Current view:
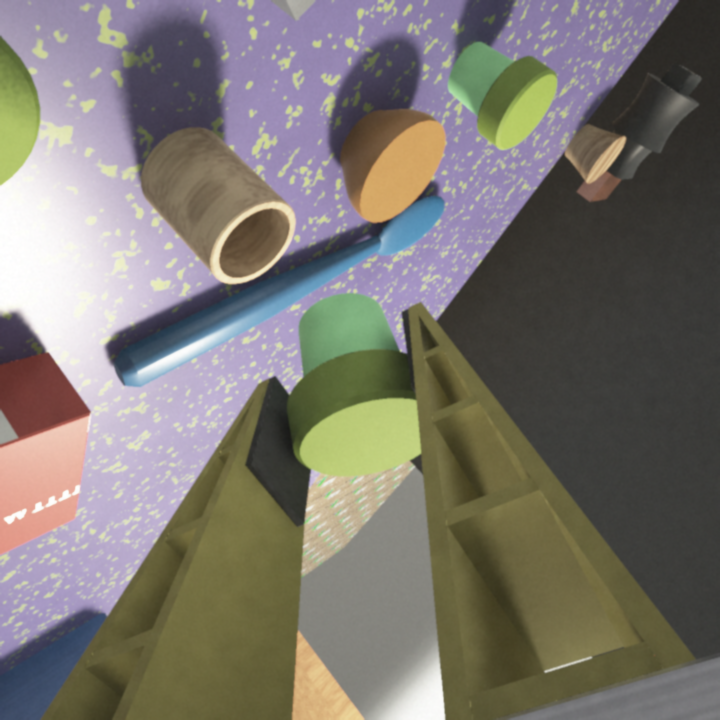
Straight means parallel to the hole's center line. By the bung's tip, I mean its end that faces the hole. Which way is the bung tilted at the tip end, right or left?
Right
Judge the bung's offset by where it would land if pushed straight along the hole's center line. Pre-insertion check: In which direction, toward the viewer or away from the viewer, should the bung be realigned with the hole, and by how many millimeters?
Away from the viewer, 6 mm
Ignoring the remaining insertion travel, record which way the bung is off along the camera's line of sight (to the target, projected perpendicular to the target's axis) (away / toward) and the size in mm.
Toward, 6 mm
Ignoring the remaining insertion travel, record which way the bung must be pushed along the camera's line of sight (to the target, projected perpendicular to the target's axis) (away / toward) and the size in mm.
Away, 6 mm
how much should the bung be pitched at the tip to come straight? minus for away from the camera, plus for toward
+21.8°
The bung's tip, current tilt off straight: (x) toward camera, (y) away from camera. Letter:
y
